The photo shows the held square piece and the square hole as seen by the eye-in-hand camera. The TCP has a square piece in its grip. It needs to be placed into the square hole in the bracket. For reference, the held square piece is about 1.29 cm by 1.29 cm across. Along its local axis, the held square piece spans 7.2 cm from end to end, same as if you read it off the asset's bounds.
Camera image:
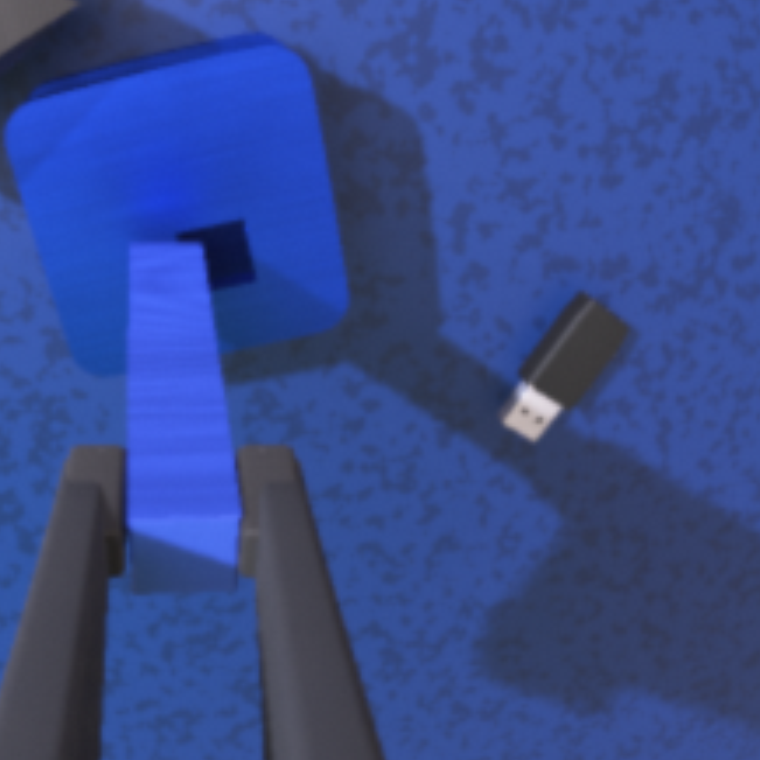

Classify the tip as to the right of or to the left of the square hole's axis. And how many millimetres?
9.9 mm left

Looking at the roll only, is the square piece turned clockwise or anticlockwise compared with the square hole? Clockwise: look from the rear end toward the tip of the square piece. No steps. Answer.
clockwise

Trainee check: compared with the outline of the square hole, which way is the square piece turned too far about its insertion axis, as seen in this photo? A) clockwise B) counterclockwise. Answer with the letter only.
A

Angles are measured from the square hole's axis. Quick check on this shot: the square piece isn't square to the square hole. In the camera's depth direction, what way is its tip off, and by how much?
Toward the camera, 6°

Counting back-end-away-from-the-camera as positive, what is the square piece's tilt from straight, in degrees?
6 degrees
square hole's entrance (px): (216, 257)
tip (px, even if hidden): (165, 273)
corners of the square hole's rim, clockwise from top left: (175, 233), (243, 218), (257, 281), (190, 296)
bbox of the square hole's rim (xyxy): [175, 218, 257, 296]
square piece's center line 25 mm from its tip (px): (170, 345)
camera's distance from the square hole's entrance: 16.9 cm
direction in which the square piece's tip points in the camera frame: [-0.05, -0.61, 0.79]
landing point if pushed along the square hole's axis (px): (165, 259)
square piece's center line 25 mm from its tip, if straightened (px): (166, 330)
